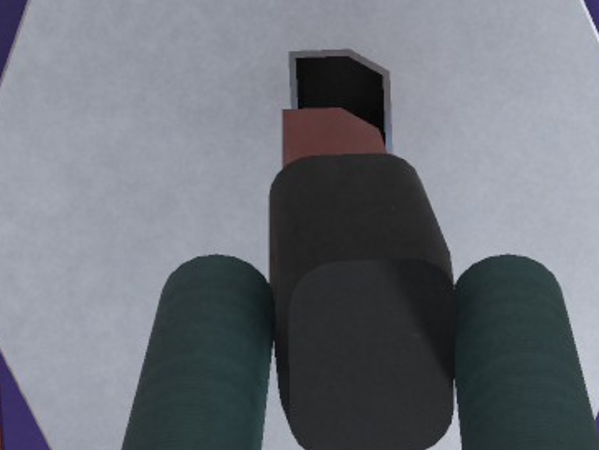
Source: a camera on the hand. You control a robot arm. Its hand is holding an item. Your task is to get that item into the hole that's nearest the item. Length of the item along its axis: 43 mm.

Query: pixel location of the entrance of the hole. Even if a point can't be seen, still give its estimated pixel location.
[341, 125]
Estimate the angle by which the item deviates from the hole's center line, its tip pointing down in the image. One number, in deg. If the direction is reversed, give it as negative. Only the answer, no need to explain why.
-5
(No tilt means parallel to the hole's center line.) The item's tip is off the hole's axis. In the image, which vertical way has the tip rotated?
Up
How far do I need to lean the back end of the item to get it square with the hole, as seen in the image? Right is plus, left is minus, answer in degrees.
-6°
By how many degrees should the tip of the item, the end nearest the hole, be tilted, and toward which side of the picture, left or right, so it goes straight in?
6° to the right
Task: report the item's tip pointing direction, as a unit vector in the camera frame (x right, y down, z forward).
[-0.12, -0.20, 0.97]
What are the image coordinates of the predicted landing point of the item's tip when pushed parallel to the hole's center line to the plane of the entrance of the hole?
[334, 128]
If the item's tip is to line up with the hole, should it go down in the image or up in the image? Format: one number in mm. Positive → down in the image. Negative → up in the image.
-0.5
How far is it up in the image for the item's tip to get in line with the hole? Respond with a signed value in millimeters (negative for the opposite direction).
0.5
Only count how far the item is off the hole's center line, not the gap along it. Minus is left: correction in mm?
1.0 mm
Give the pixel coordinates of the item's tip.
[330, 182]
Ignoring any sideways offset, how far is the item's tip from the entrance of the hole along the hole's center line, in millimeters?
Hard to tell when looking along the axis: probably 19 to 40 mm. A look from the side would help.
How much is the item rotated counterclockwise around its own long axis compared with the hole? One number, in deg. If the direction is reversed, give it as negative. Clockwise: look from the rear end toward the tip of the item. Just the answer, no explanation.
-2
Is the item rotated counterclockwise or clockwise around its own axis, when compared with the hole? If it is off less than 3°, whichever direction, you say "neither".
neither
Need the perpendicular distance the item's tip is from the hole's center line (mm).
1.1 mm
